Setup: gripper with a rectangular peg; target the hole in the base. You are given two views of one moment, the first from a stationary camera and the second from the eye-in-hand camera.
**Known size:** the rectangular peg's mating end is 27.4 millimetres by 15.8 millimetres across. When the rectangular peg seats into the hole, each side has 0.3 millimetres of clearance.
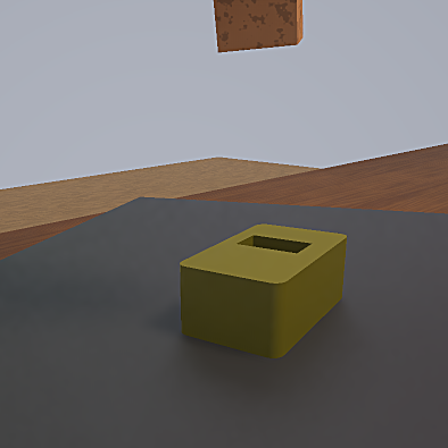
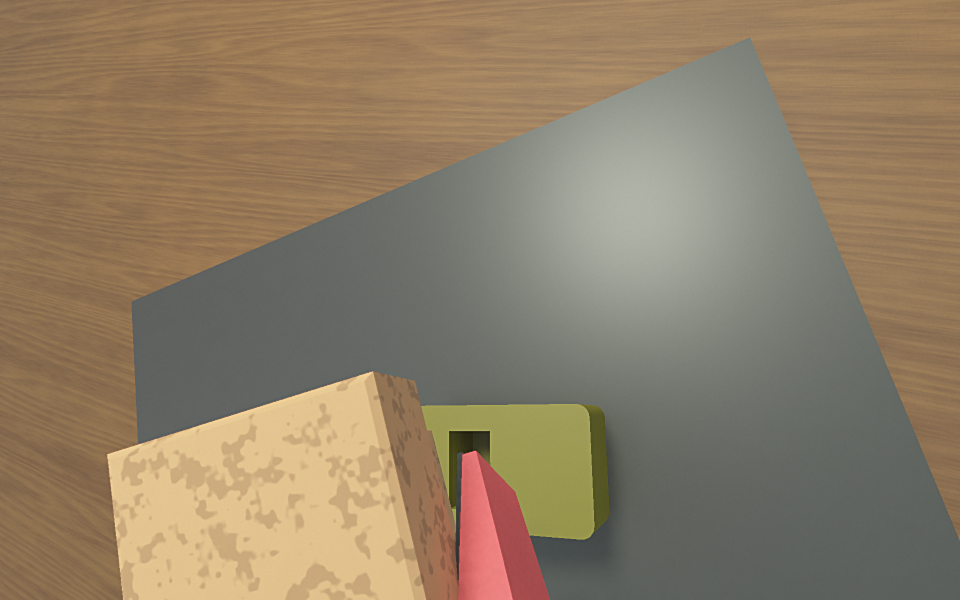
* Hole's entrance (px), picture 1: [273, 243]
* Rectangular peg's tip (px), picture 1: [260, 45]
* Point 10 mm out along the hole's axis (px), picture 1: [274, 221]
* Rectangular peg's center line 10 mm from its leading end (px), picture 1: [259, 14]
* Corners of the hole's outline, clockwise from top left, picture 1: [236, 243], [253, 235], [312, 243], [297, 253]
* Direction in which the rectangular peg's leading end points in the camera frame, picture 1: [0.14, 0.86, 0.49]
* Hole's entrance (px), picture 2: [469, 470]
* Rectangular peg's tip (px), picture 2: [414, 499]
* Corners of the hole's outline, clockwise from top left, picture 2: [449, 430], [489, 431], [490, 511], [449, 508]
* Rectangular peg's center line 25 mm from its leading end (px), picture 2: [374, 518]
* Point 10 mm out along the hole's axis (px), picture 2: [458, 472]
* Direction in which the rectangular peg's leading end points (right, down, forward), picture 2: [0.20, 0.19, 0.96]
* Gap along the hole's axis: 78.7 mm
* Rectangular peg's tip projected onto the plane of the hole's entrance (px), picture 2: [521, 468]
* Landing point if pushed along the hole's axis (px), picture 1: [255, 256]

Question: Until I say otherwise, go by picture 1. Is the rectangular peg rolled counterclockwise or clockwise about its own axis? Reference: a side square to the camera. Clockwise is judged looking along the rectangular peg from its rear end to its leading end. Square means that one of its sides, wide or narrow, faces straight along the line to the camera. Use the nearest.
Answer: Clockwise

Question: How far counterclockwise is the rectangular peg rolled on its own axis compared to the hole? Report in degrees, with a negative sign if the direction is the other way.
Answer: +15.5

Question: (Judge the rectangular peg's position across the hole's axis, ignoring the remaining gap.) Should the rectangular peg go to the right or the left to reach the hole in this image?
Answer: The right

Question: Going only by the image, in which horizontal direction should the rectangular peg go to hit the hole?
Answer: Rightward

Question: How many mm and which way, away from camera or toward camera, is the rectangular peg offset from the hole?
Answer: 18.9 mm toward the camera.

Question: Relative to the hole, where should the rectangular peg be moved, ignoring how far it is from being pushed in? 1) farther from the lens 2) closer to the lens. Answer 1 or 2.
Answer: 1

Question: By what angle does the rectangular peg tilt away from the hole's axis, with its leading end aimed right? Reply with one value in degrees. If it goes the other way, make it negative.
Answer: +4.5

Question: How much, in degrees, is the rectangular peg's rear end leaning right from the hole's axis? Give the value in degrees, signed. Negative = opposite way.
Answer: -4.5

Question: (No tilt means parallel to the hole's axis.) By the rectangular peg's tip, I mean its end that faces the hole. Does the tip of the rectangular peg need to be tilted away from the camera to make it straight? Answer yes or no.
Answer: no

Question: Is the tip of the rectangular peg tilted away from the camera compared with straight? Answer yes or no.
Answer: yes
